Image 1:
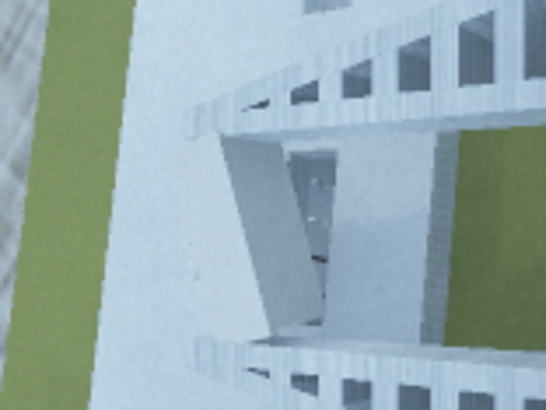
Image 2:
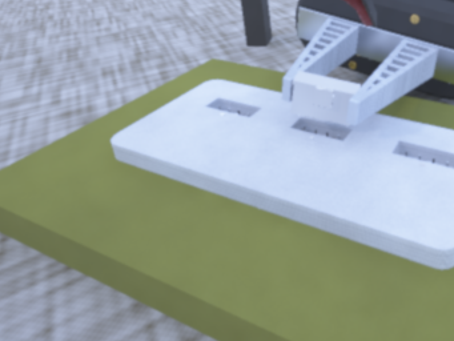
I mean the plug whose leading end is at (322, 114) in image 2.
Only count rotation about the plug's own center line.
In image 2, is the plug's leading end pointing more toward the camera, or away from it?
Away
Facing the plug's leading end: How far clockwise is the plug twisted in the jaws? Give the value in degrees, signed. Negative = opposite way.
+15.4
